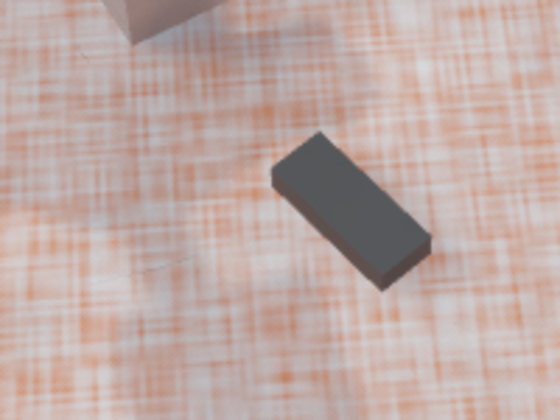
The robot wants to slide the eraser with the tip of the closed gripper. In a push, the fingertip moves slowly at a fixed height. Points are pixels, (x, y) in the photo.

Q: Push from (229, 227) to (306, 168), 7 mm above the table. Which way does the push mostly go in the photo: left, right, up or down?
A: right

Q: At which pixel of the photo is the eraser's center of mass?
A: (350, 210)

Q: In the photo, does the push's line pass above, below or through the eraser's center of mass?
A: Above it

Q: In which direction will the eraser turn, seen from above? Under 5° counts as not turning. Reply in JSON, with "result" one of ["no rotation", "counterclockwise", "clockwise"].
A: {"result": "clockwise"}
